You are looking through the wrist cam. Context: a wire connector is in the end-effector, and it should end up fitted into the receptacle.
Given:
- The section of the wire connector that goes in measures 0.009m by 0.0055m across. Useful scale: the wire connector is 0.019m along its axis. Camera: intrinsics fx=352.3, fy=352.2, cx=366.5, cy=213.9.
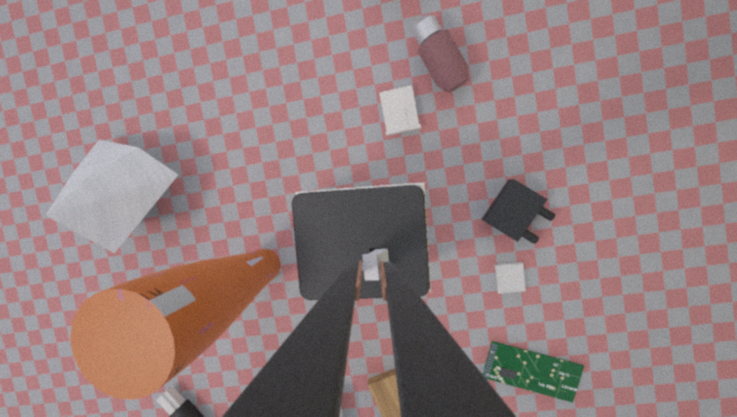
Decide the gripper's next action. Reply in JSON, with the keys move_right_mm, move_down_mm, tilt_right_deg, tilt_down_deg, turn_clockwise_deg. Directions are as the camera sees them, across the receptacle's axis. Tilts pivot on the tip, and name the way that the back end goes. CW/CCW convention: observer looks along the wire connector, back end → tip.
{"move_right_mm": -3.2, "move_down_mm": 0.3, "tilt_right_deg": 11, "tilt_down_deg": 0, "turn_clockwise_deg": 2}

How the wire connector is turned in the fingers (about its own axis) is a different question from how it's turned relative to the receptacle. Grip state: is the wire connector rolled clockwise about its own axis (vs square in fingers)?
No
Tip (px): (382,258)
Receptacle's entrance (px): (376,257)
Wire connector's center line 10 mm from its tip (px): (376,263)
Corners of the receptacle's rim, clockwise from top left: (369,248), (382,247), (383,267), (370,268)
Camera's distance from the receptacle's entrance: 16.6 cm
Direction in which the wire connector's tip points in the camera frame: [0.31, -0.08, 0.95]
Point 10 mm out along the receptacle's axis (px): (374,262)
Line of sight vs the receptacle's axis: 13.4°
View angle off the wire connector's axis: 19.5°

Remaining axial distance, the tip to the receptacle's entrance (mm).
Hard to tell from nearly end-on: about 0 to 8 mm. A side view would settle it.
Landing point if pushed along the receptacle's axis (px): (383,257)
